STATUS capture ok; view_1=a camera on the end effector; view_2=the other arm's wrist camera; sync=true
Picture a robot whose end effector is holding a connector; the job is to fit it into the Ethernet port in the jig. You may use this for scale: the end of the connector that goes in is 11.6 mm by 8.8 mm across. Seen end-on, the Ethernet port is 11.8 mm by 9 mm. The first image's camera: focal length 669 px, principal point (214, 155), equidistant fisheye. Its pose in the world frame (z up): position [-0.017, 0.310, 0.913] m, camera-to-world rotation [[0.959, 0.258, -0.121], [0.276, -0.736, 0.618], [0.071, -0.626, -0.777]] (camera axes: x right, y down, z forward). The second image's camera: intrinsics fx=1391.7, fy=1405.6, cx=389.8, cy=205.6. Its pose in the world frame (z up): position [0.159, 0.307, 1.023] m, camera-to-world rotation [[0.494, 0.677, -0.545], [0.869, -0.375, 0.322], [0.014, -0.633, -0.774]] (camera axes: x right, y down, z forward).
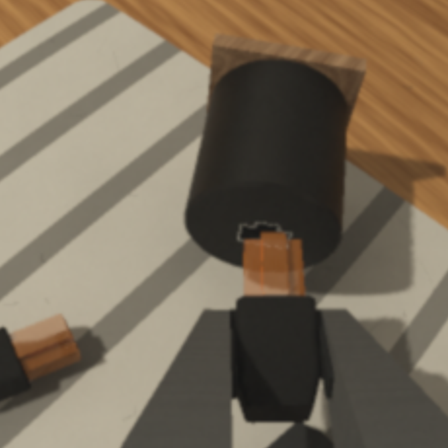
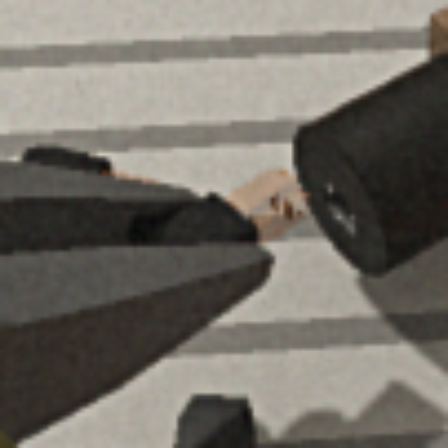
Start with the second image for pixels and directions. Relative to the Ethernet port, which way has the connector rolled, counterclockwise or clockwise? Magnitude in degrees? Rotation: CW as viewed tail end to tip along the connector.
counterclockwise, 5°
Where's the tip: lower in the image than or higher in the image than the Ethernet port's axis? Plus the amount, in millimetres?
higher, 8.7 mm
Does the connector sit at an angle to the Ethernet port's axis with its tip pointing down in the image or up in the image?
up
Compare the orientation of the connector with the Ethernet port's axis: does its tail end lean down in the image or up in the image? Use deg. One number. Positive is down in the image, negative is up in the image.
4
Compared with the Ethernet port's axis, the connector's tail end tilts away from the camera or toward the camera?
toward
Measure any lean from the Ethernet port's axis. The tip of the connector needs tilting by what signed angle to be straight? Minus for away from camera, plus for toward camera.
+8°
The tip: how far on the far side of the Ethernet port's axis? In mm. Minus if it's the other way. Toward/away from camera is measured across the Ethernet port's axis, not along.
-14.1
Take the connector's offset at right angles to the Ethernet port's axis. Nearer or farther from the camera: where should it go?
farther
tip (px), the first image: (271, 247)
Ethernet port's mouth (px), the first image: (264, 236)
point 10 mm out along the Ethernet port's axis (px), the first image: (259, 272)
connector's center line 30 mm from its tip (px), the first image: (277, 378)
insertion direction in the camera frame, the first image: [0.16, -0.76, 0.63]
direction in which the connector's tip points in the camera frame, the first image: [0.01, -0.73, 0.68]
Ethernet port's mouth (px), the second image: (339, 209)
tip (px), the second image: (290, 190)
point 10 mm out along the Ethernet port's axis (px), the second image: (302, 229)
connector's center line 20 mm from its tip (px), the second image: (218, 238)
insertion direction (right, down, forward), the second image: [0.80, -0.45, 0.39]
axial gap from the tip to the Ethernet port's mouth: 13.1 mm
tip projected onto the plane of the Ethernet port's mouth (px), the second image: (340, 163)
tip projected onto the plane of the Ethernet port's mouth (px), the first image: (278, 198)
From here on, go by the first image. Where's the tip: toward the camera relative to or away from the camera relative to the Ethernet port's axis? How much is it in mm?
toward, 16.4 mm
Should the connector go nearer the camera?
No
